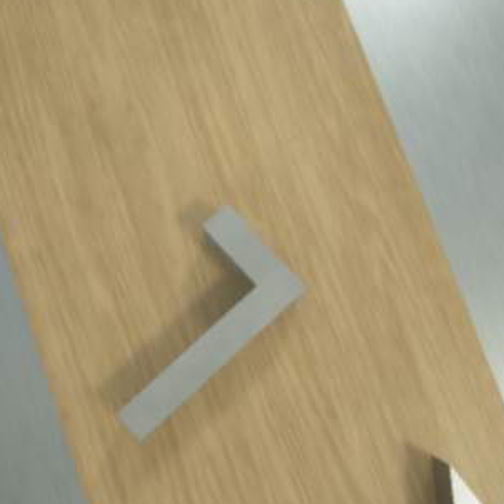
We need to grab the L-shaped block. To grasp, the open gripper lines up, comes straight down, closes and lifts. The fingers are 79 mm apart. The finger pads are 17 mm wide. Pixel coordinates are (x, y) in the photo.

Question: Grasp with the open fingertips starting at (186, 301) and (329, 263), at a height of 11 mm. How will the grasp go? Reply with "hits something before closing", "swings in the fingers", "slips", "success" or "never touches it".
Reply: success
